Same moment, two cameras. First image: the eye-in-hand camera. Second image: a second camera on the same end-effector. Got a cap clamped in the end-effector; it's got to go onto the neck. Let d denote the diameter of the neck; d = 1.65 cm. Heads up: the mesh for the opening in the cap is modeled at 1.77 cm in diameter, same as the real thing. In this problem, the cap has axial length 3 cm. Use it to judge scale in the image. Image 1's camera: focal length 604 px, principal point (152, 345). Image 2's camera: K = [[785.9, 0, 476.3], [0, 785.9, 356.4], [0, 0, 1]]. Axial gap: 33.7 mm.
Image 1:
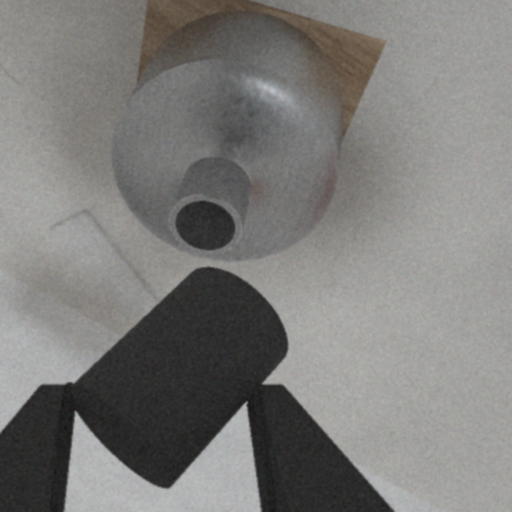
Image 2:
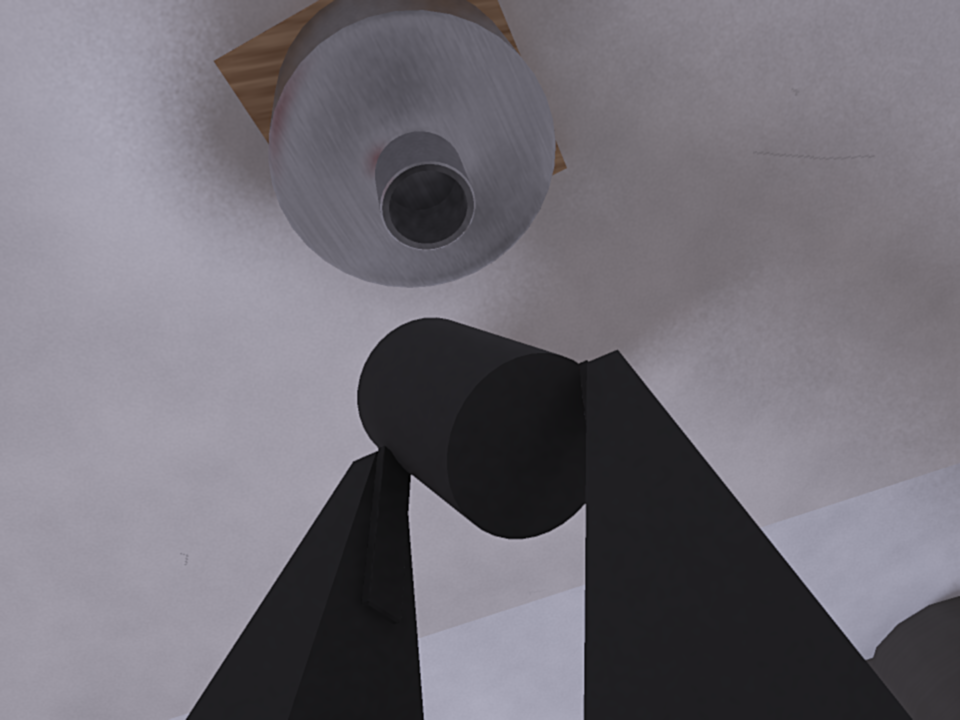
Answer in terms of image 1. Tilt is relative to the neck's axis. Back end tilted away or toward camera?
away
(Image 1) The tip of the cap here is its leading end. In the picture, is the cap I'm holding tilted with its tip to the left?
No
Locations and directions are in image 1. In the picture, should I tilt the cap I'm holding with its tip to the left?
Yes
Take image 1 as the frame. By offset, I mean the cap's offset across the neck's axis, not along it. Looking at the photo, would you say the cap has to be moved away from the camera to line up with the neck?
Yes
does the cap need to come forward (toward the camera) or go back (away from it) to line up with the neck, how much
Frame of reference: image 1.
back, 9.6 mm
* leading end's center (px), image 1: (235, 316)
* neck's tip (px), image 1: (205, 226)
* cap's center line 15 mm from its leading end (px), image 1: (180, 374)
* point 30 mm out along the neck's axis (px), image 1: (176, 323)
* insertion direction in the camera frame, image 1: [0.24, -0.74, 0.63]
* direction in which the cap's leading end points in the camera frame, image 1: [0.66, -0.65, 0.39]
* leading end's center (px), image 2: (427, 390)
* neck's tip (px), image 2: (428, 208)
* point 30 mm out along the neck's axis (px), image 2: (453, 297)
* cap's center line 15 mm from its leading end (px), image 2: (474, 415)
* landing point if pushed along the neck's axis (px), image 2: (406, 277)
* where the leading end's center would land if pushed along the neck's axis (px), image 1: (260, 201)
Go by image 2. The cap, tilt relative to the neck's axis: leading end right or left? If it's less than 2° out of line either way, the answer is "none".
left
